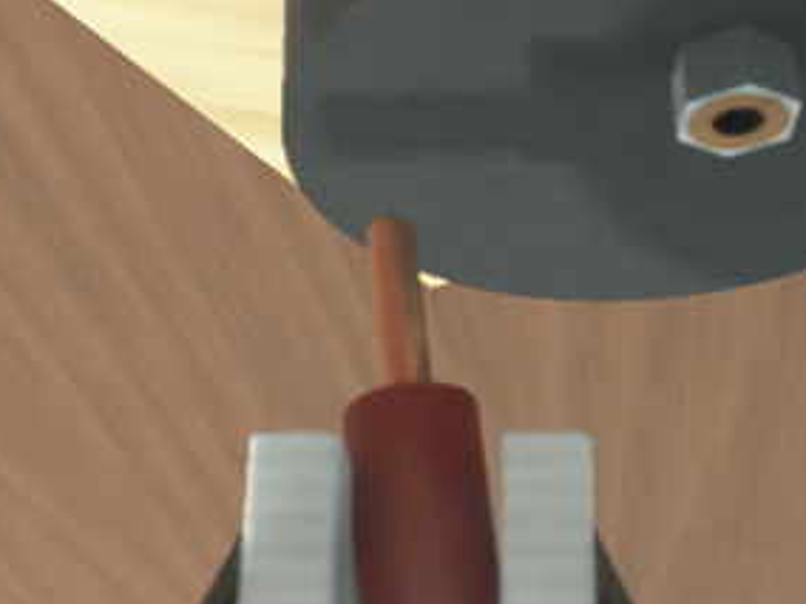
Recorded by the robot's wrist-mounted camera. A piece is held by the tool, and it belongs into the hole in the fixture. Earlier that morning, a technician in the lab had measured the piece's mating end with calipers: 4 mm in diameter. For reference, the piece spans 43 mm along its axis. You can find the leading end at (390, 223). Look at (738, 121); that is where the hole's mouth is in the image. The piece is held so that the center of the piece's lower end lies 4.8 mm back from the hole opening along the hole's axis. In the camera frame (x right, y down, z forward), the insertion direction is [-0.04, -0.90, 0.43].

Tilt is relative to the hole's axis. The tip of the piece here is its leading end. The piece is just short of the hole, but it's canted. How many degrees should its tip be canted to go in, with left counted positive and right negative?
-5°

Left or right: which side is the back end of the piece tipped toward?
Right

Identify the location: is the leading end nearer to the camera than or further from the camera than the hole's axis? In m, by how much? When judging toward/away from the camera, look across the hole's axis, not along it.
Further, 0.0051 m

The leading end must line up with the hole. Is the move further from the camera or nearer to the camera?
Nearer

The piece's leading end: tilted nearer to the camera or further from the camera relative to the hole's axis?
Further
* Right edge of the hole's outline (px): (765, 120)
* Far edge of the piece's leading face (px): (392, 232)
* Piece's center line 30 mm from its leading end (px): (425, 556)
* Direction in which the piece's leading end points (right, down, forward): [-0.13, -0.86, 0.50]
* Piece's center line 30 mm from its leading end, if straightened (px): (391, 569)
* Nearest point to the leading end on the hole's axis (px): (744, 172)
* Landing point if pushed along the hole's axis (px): (390, 174)
